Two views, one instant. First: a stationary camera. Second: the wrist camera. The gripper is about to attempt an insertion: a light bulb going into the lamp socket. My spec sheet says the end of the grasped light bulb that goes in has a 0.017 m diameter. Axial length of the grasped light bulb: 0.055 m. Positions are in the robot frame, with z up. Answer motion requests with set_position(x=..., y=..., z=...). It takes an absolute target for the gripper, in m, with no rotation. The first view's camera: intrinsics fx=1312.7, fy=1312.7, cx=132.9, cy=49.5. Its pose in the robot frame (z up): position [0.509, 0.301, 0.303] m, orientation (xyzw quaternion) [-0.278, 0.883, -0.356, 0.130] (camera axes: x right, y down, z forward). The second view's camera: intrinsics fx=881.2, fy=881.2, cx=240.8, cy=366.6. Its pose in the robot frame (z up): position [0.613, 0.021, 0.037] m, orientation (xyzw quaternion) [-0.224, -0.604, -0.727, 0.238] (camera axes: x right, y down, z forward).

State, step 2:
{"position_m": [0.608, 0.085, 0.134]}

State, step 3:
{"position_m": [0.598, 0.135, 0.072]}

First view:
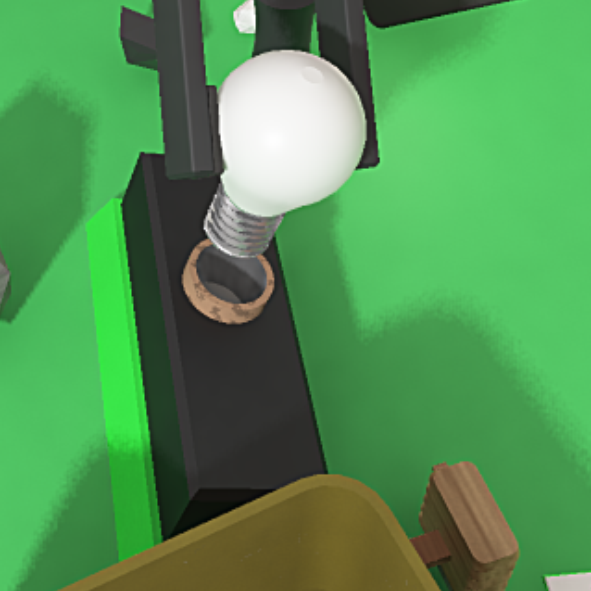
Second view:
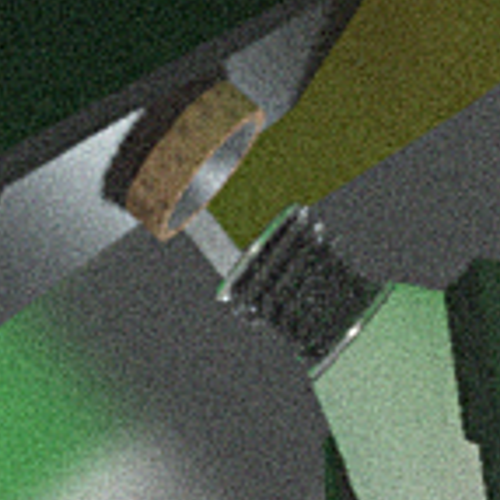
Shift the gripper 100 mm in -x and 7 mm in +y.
set_position(x=0.498, y=0.142, z=0.072)

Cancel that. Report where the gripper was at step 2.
[0.608, 0.085, 0.134]
